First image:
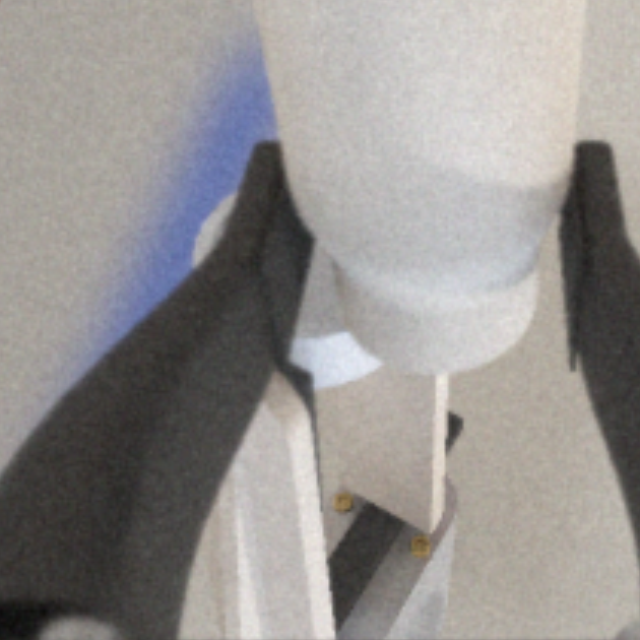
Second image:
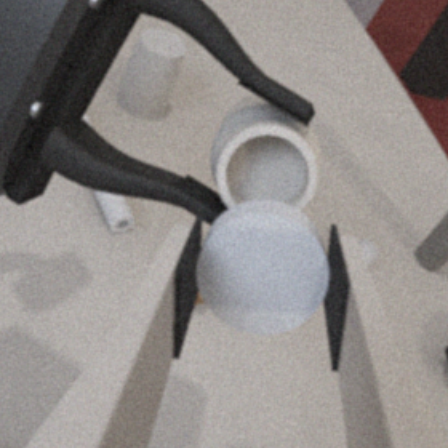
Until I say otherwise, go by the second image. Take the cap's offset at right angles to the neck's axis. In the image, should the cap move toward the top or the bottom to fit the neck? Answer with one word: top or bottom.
top
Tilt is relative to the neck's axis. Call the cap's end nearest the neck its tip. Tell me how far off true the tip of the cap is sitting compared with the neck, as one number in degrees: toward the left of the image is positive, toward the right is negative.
-2°
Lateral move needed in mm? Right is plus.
0.9 mm
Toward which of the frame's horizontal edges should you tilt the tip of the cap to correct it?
Toward the bottom edge
